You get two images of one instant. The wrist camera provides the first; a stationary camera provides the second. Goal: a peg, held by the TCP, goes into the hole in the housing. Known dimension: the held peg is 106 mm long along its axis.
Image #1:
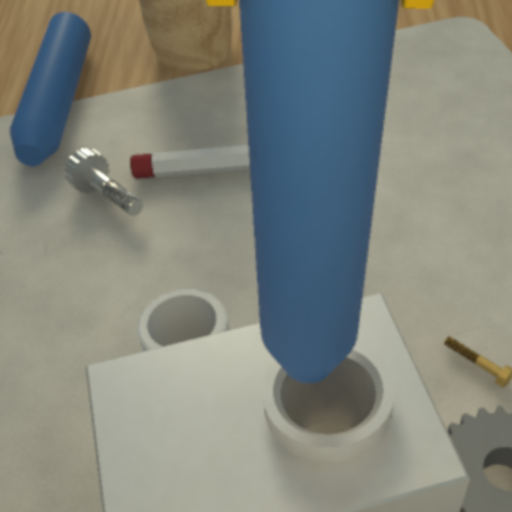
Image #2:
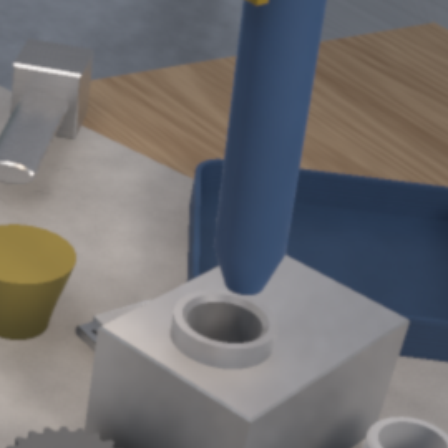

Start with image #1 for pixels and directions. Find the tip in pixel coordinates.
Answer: [308, 361]
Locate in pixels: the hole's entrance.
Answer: [328, 388]
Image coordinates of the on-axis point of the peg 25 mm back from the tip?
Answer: [310, 298]
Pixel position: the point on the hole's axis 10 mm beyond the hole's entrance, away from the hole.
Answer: [327, 366]
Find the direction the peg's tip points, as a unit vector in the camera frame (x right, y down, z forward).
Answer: [0.00, 0.59, 0.81]
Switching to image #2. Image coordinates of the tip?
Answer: [244, 285]
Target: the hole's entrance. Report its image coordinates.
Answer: [225, 318]
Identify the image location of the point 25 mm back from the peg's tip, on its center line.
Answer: [254, 215]
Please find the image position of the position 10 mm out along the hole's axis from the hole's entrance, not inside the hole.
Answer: [231, 292]
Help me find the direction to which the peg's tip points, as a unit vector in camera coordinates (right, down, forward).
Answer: [-0.02, 0.77, 0.64]
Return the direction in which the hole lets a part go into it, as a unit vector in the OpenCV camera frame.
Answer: [-0.08, 0.76, 0.64]
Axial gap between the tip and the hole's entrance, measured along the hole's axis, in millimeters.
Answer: 11.7 mm
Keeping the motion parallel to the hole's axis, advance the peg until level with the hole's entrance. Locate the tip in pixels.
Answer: [237, 315]
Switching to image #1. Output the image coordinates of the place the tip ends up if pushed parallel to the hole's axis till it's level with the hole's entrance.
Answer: [309, 388]
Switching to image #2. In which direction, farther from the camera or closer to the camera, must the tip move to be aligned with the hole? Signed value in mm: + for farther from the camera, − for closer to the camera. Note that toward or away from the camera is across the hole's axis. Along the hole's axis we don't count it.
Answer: -2.9
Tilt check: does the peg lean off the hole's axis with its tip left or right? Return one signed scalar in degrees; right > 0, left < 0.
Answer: +3.6
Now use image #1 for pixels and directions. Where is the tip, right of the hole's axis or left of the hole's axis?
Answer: Left
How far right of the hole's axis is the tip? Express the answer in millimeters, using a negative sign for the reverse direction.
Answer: -4.7
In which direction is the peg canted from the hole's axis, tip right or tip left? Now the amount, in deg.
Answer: 2.9° left
